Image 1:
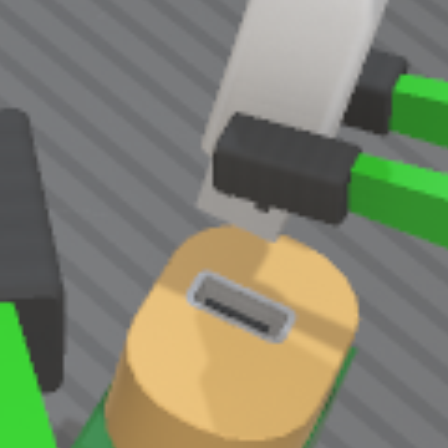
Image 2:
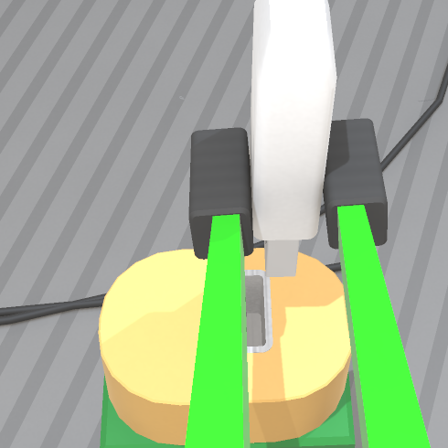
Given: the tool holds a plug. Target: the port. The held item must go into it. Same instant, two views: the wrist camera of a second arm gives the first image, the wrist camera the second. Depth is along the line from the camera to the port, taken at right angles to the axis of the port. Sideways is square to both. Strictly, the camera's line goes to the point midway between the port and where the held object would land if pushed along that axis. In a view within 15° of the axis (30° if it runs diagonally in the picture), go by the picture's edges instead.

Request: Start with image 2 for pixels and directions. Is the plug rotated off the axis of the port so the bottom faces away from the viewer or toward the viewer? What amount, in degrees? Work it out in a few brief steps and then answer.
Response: Bottom at (278, 244)
30 mm back along its center line: (288, 115)
If it were straight, that would be at (288, 115)
The difference has a component of 0.0 px away from the viewer
At about 5.84 px/mm, that's 0.0 / 5.84 = 0.0 mm
Its back end leans asin(0.0 / 30) = 0° that way
Answer: 0°
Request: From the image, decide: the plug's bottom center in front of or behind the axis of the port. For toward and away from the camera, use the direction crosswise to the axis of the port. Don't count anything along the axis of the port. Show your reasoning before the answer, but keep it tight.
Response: Image 2: bottom at (278, 244), port at (247, 310)
Image 1: bottom at (240, 216), port at (240, 307)
Let g be the gap along the axis, d the offset away from image 2's camera, and s the offset to the right in image 2
s ≈ 4.2 mm
In image 2 it looks 10.1 mm out along the axis: 0.5 g + 0.86 d - 0.02 s = 10.1
In image 1 it looks 11.5 mm out along the axis: 0.69 g + 0.15 d + 0.71 s = 11.5
Solving: g = 11.2 mm, d = 5.3 mm
Answer: behind
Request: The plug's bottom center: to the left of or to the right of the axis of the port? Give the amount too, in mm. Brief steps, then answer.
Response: Bottom at (278, 244), port at (247, 310)
Gap along the axis ≈ 11.3 mm
Pushed straight in, it lands at (275, 283)
Its miss has a component of 26.7 px to the right
Scale that way ≈ 6.31 px/mm
Offset = 26.7 / 6.31 = 4.2 mm
Answer: right, 4.2 mm
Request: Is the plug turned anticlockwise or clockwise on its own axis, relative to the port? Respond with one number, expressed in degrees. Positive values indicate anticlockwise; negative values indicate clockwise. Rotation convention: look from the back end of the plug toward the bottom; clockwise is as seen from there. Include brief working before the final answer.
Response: Across its bottom, its midline runs from (264, 244) to (293, 243)
Matched to the port, that would run from (264, 244) to (293, 243)
So it's rolled about 0°
Answer: 0
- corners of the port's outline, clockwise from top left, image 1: (205, 275), (289, 314), (276, 339), (191, 299)
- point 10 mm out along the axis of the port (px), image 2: (248, 276)
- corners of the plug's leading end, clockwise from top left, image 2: (262, 212), (291, 211), (295, 277), (265, 278)
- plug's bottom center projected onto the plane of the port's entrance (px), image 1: (221, 271)
